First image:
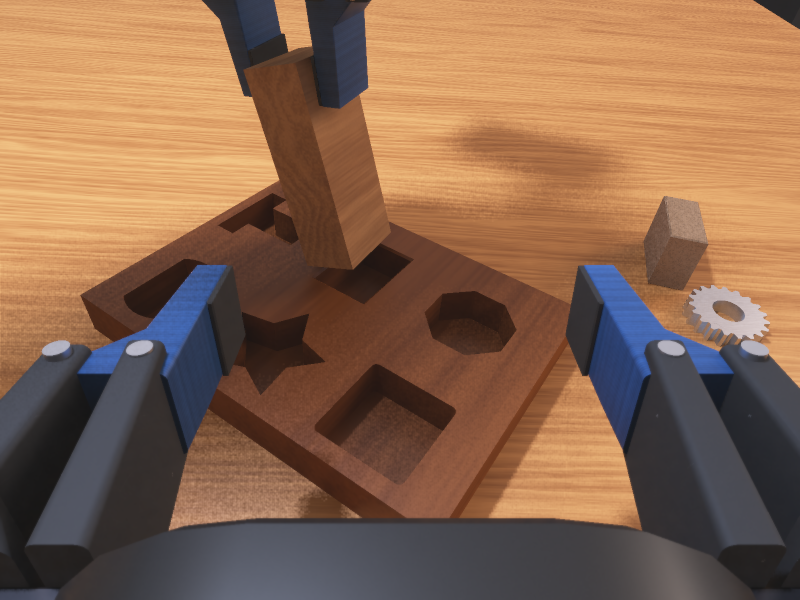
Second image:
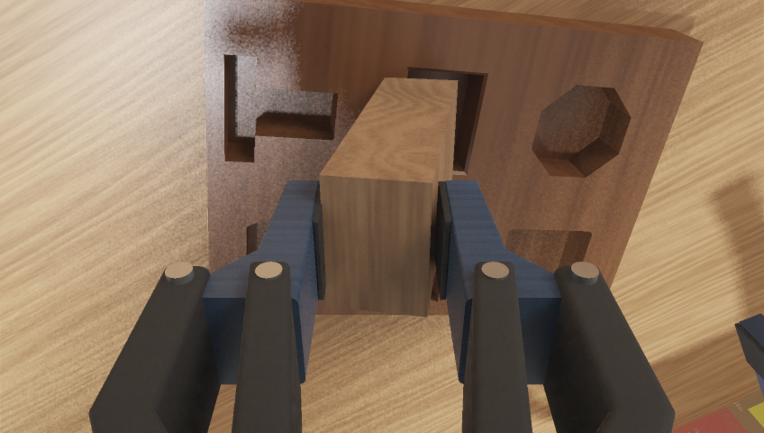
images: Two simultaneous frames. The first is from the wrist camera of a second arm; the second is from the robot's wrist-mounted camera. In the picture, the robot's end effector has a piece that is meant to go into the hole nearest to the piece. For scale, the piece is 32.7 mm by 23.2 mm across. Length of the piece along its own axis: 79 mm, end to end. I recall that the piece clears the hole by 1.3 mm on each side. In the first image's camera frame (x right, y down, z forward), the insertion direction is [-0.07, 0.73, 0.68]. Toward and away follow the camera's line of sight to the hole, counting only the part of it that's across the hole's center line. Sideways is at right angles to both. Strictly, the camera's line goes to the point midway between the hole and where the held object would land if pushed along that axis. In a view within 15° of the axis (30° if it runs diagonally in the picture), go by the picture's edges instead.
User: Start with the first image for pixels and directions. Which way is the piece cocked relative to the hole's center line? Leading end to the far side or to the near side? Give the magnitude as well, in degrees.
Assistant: near side, 12 deg

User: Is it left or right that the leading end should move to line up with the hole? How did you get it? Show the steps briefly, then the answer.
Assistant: Leading end at [350, 248], hole at [364, 267]
Gap along the axis ≈ 6.4 mm
Pushed straight in, it lands at [350, 259]
Its miss has a component of 14.1 px left
Scale that way ≈ 2.3 px/mm
Offset = 14.1 / 2.3 = 6.1 mm
=> right

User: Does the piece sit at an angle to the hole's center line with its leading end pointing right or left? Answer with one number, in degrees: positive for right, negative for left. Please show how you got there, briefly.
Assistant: Leading end at [350, 248]
50 mm back along its center line: [318, 134]
If it were straight, that would be at [351, 142]
The difference has a component of 33.5 px left
At about 2.66 px/mm, that's 33.5 / 2.66 = 12.6 mm
Its back end leans asin(12.6 / 50) = 15° that way, so its leading end points right
=> 15

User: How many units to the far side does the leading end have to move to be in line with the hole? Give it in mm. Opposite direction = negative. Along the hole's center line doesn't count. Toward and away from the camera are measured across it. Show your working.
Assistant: The first image: leading end at [350, 248], hole at [364, 267]
The second image: leading end at [419, 128], hole at [438, 124]
Let g be the gap along the axis, d the offset away from the first image's camera, and s the offset to the right in the first image
s ≈ -6.1 mm
In the first image it looks 8.1 mm out along the axis: 0.77 g + 0.64 d + 0.01 s = 8.1
In the second image it looks -2.1 mm out along the axis: 0.43 g - 0.9 d + 0.04 s = -2.1
Solving: g = 6.4 mm, d = 5.1 mm
=> -5.1

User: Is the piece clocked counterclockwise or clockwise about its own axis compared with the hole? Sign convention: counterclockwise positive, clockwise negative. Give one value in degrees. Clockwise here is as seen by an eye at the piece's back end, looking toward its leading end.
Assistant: 7
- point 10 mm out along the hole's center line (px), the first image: [364, 249]
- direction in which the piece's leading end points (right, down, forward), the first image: [0.19, 0.83, 0.52]
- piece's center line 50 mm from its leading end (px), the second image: [396, 192]
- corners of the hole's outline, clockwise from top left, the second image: [409, 69], [485, 76], [464, 172], [394, 169]
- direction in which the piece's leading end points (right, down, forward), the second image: [0.17, -0.45, 0.87]
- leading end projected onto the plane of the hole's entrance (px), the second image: [415, 121]
